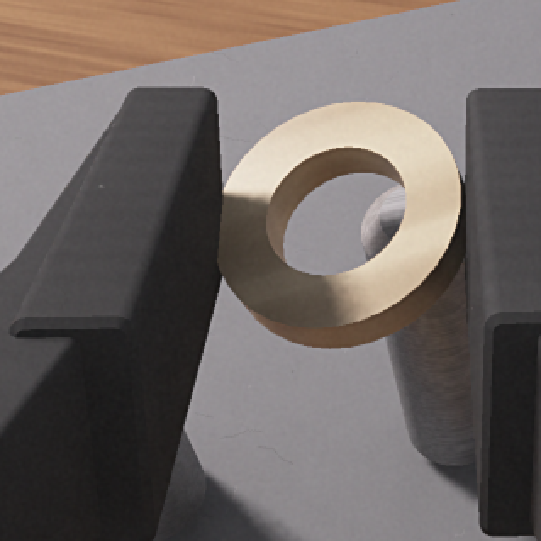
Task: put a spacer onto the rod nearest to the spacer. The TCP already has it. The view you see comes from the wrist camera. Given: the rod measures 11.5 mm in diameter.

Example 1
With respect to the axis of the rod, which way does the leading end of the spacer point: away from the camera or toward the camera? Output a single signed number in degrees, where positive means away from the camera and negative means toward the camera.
+8
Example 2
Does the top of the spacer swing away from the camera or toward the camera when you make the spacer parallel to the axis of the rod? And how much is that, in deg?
away, 8 degrees
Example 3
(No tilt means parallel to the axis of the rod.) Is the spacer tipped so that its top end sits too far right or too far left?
left
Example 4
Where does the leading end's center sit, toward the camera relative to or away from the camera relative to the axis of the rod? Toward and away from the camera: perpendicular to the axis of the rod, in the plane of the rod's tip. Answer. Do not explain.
toward
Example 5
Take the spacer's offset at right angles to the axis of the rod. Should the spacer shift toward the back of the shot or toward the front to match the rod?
Toward the back
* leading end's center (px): [351, 233]
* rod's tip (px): [420, 213]
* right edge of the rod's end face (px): [460, 204]
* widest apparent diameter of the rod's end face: 83 px
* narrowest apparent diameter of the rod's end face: 64 px
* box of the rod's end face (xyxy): [379, 181, 461, 246]
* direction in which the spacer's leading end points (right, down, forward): [0.18, 0.55, 0.82]
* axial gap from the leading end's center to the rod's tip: 4.7 mm
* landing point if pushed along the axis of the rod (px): [359, 266]
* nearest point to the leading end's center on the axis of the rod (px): [414, 180]
